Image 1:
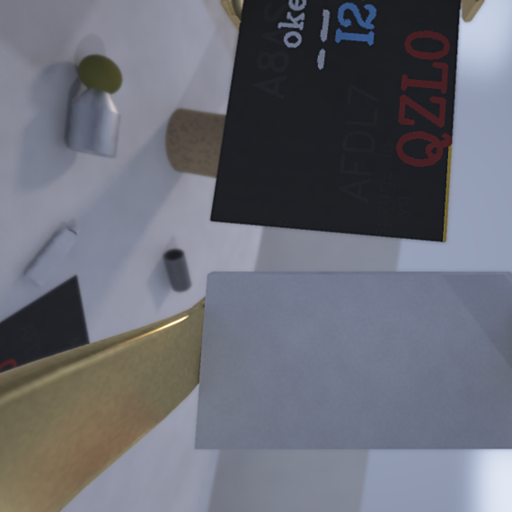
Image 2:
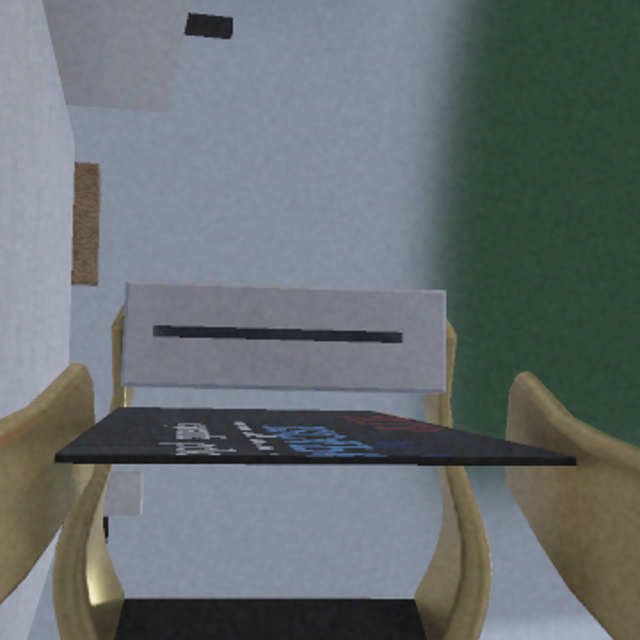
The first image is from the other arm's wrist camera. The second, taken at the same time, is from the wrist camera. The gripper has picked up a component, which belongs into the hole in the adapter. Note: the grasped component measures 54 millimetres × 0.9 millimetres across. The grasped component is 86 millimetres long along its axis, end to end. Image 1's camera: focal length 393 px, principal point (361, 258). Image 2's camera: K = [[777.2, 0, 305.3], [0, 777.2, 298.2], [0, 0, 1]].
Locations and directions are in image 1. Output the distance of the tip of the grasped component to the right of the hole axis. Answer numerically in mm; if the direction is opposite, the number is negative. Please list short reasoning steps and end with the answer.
Leading end at (327, 231), hole at (354, 277)
Gap along the axis ≈ 8.2 mm
Pushed straight in, it lands at (327, 267)
Its miss has a component of 27.0 px to the left
Scale that way ≈ 4.09 px/mm
Offset = 27.0 / 4.09 = 6.6 mm
Answer: -6.6
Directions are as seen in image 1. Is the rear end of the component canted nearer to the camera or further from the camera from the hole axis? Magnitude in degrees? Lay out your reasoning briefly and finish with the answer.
Leading end at (327, 231)
50 mm back along its center line: (348, 34)
If it were straight, that would be at (330, 38)
The difference has a component of 6.0 px nearer to the camera
At about 2.97 px/mm, that's 6.0 / 2.97 = 2.0 mm
Its rear end leans asin(2.0 / 50) = 2° that way, so its leading end points further from the camera
Answer: Nearer, 2°
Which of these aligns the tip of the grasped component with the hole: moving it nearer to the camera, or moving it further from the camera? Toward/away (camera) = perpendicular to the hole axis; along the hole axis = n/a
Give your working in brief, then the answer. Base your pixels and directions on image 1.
Leading end at (327, 231), hole at (354, 277)
Gap along the axis ≈ 8.2 mm
Pushed straight in, it lands at (327, 267)
Its miss has a component of 10.0 px nearer to the camera
Scale that way ≈ 0.6 px/mm
Offset = 10.0 / 0.6 = 16.7 mm
Answer: Further
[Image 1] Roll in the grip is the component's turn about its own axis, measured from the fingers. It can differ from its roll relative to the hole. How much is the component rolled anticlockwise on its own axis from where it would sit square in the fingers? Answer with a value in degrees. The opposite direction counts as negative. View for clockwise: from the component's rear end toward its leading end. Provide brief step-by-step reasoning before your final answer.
Across its leading end, its midline runs from (216, 221) to (439, 242)
Square in the fingers, that would run from (216, 221) to (439, 242)
So it's rolled about 0°
Answer: 0
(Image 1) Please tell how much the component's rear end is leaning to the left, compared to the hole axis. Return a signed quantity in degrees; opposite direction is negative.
-5
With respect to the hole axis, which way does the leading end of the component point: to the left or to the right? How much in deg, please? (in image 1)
Left, 5°
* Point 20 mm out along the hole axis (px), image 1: (354, 205)
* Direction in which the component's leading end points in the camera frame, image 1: [-0.09, 0.98, -0.15]
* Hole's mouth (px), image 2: (279, 334)
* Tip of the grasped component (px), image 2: (251, 411)
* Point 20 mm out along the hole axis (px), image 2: (283, 326)
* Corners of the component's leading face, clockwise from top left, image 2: (125, 406), (370, 411), (370, 415), (125, 411)
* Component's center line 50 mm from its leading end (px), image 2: (284, 430)
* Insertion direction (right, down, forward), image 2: [-0.08, 0.12, 0.99]
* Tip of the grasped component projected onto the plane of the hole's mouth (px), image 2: (251, 410)
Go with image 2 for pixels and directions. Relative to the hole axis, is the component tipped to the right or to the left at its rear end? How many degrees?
Right, 5°
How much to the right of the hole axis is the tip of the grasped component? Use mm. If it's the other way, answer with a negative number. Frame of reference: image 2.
-6.1
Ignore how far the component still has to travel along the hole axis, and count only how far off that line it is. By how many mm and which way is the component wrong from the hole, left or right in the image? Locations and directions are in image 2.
6.1 mm left
